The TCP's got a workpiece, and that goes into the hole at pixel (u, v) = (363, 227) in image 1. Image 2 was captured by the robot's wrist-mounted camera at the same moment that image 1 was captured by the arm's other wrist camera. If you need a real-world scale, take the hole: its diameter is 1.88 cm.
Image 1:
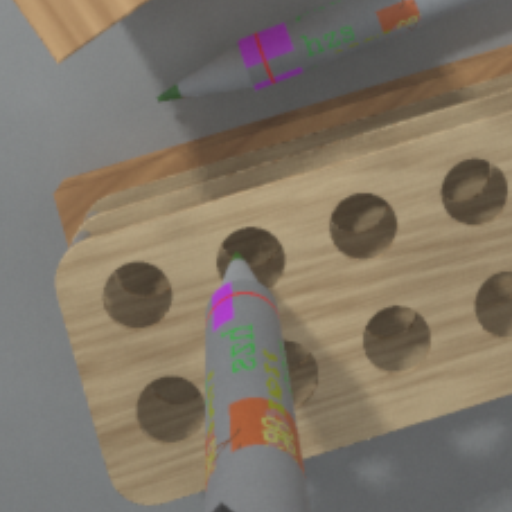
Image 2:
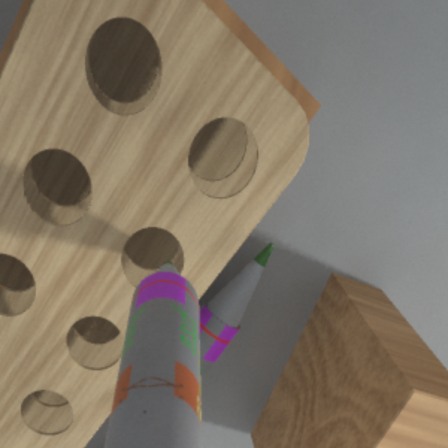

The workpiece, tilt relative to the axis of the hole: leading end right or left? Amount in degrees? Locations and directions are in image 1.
3 degrees left

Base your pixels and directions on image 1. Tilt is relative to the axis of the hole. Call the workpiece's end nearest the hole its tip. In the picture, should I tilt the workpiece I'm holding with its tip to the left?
No

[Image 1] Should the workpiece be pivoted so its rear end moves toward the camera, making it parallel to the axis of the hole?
Yes

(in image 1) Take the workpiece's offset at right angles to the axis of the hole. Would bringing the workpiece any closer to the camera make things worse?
No

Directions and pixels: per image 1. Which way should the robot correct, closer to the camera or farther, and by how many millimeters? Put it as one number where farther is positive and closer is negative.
-2 mm
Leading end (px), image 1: (237, 255)
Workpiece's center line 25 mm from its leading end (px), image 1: (240, 303)
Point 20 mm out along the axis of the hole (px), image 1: (372, 257)
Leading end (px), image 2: (168, 263)
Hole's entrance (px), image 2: (95, 344)
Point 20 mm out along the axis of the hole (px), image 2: (92, 374)
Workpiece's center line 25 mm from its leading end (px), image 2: (166, 297)
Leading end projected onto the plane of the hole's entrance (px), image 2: (168, 260)
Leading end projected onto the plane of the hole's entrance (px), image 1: (237, 251)

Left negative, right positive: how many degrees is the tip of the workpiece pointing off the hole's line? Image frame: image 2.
5°

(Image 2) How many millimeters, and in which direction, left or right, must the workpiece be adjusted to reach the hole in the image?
23 mm, left

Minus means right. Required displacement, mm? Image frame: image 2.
23 mm
